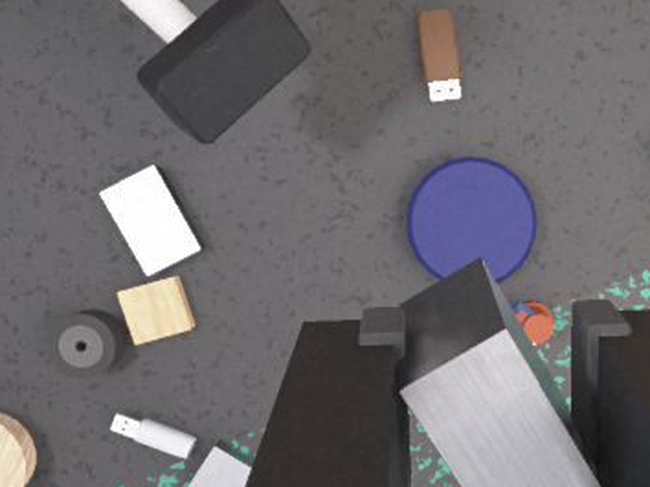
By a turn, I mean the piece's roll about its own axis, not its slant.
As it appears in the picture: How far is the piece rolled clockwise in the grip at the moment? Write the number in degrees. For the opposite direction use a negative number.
-29.2

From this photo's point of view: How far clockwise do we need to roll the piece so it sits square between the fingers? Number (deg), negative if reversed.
29.2

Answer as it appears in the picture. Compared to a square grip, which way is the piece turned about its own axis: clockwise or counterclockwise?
counterclockwise
